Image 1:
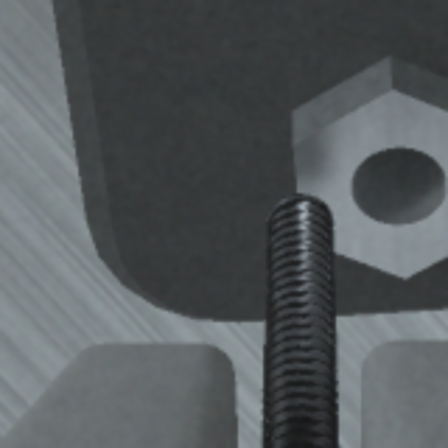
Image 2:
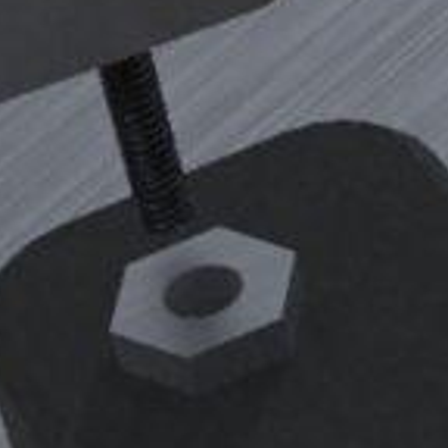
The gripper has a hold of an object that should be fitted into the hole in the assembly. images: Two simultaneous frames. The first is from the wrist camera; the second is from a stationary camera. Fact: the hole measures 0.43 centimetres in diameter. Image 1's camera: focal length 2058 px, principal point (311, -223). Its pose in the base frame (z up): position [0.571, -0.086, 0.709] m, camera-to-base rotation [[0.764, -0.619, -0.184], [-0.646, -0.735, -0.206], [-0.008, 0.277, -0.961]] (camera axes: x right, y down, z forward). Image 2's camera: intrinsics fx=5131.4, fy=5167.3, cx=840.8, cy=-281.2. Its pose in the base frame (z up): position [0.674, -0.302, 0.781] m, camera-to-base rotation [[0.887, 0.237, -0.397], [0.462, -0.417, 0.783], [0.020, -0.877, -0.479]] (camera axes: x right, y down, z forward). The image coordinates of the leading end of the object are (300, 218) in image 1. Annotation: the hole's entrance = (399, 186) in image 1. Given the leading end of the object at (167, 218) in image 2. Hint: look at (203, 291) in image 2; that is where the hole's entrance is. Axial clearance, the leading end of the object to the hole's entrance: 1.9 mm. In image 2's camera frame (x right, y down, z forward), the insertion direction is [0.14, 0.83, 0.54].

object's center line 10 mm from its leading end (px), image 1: (300, 380)
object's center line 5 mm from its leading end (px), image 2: (146, 143)
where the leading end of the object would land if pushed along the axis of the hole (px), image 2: (175, 246)
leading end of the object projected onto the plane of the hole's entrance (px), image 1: (300, 191)
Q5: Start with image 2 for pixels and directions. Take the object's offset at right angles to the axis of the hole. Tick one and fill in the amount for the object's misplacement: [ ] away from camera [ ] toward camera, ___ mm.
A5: Away from camera, 4.3 mm
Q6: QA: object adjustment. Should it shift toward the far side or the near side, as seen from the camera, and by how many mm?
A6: Near side, 4.3 mm
